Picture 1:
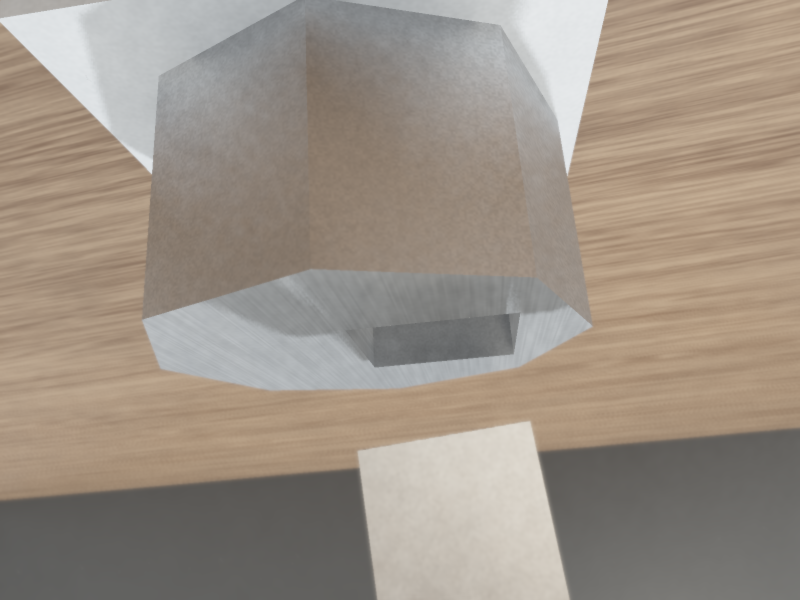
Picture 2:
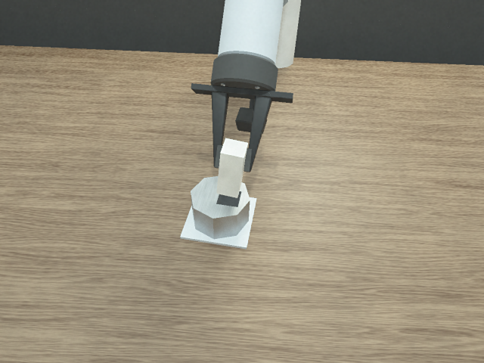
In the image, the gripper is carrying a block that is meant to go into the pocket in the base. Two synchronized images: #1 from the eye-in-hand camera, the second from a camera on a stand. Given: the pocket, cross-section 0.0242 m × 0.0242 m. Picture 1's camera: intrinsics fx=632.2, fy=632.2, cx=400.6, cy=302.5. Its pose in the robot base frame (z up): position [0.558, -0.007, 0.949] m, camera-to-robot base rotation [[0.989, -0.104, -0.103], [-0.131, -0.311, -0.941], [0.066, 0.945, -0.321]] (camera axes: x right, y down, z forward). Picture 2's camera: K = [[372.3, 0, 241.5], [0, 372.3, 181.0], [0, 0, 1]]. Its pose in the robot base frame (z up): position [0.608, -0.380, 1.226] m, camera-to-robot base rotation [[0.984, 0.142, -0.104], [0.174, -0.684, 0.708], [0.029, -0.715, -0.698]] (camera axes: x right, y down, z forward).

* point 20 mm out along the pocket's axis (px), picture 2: (229, 184)
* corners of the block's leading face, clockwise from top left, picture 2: (221, 178), (241, 183), (237, 198), (216, 193)
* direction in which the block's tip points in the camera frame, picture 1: [-0.16, -0.94, 0.32]
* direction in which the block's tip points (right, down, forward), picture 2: [-0.11, 0.69, 0.72]
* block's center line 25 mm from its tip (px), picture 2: (231, 171)
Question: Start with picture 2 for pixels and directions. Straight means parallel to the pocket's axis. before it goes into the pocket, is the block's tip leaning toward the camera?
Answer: no
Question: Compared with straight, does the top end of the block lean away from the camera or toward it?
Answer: toward
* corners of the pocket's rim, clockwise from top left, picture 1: (345, 330), (520, 312), (513, 354), (374, 367)
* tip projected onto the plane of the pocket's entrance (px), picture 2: (229, 197)
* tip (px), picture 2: (229, 188)
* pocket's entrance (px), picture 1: (438, 343)
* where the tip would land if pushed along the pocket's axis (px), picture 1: (438, 344)
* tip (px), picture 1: (447, 443)
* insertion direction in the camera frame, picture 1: [-0.07, -0.94, 0.32]
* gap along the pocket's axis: 15.2 mm
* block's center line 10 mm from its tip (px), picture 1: (459, 513)
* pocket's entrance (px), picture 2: (229, 197)
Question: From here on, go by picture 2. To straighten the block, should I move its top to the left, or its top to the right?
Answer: Top to the left
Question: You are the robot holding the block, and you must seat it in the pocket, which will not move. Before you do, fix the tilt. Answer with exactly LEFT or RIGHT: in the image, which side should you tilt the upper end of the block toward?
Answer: LEFT
